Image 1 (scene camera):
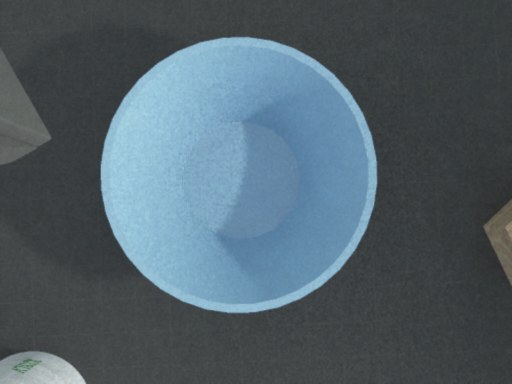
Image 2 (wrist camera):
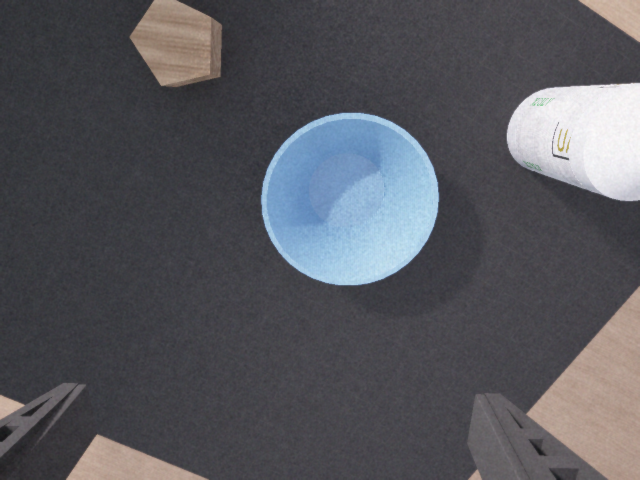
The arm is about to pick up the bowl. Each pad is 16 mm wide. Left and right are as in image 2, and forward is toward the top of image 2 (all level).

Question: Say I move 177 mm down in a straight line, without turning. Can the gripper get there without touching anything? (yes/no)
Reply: yes
